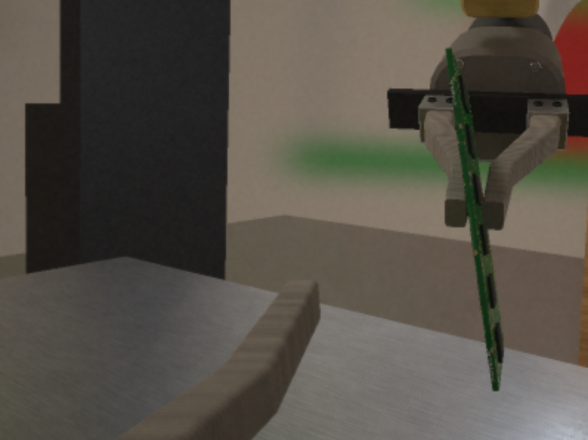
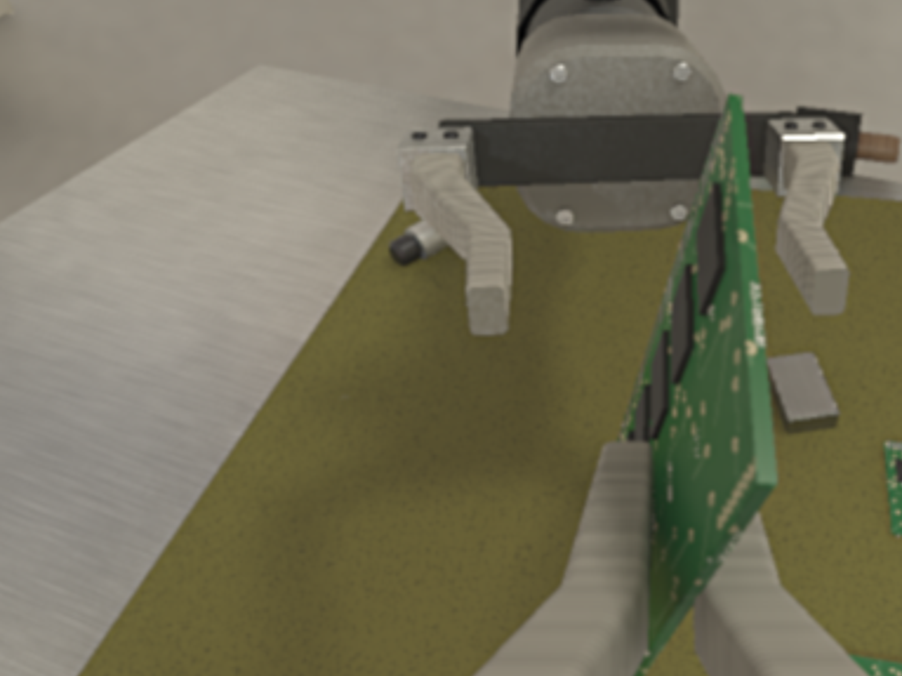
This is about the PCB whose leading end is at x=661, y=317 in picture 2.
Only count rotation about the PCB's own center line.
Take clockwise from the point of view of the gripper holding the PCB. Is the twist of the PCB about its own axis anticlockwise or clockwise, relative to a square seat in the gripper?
clockwise
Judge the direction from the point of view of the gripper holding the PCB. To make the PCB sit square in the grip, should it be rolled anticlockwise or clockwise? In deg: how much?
anticlockwise, 12 deg
